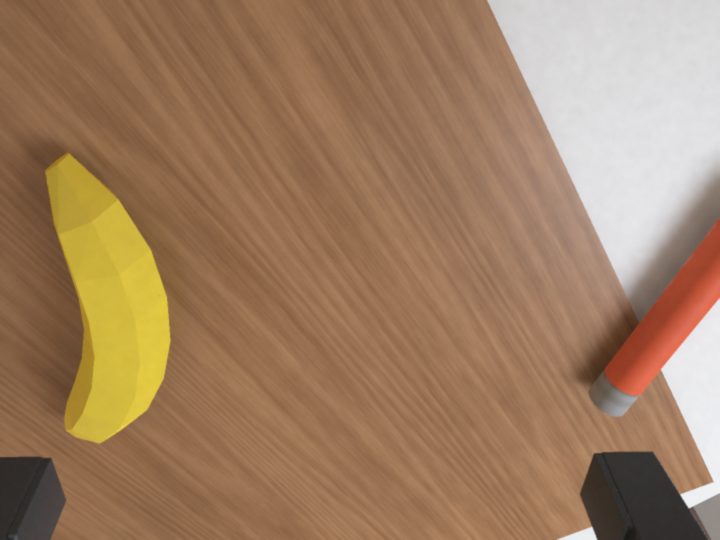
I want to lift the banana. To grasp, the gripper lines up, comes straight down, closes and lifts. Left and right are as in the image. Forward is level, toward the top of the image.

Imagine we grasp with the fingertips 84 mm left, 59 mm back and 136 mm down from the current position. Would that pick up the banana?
Yes.
